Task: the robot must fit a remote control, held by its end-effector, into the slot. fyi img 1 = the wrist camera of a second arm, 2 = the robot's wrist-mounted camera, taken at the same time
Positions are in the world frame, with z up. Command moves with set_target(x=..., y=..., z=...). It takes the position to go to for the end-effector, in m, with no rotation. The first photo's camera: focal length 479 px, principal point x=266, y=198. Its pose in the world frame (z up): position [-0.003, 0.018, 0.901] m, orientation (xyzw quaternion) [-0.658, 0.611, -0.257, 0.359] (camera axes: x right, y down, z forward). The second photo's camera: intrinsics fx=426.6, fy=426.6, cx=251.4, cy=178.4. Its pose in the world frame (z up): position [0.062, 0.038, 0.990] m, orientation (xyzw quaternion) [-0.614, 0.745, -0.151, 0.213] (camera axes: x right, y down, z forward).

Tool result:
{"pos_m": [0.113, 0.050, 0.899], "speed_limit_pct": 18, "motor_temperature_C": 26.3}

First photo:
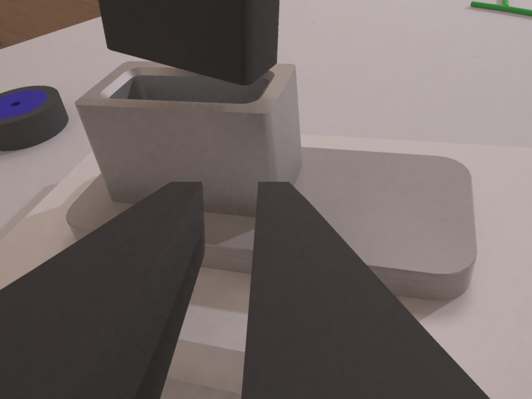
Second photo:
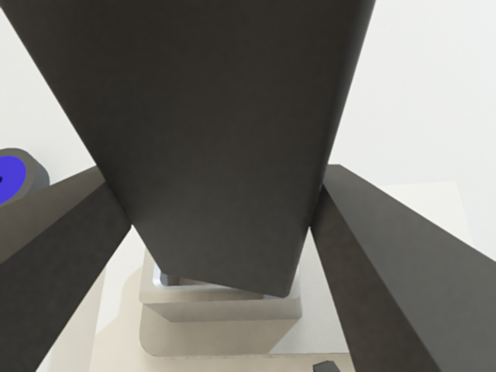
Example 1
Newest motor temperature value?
26.3 C

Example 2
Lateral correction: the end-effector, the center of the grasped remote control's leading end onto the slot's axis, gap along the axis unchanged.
set_target(x=0.118, y=0.054, z=0.899)
